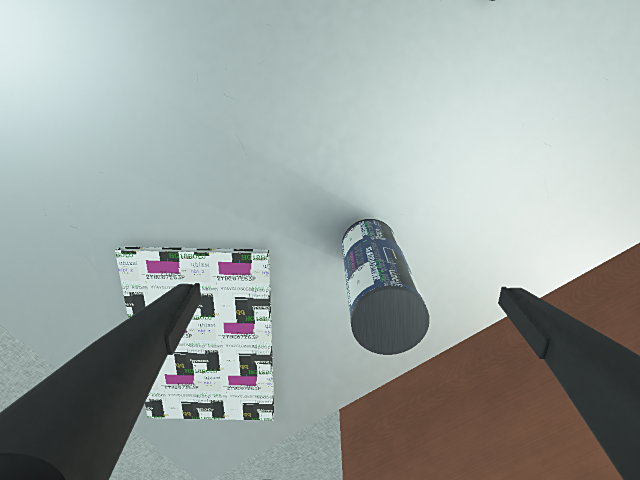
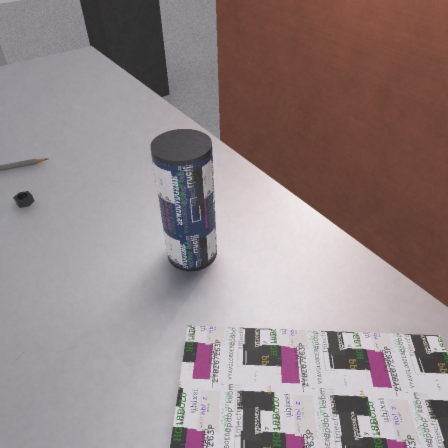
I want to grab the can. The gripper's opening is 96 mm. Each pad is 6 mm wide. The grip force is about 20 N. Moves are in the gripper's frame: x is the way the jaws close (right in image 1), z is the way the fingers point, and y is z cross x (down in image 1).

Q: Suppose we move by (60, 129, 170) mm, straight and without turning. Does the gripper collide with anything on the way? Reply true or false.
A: false
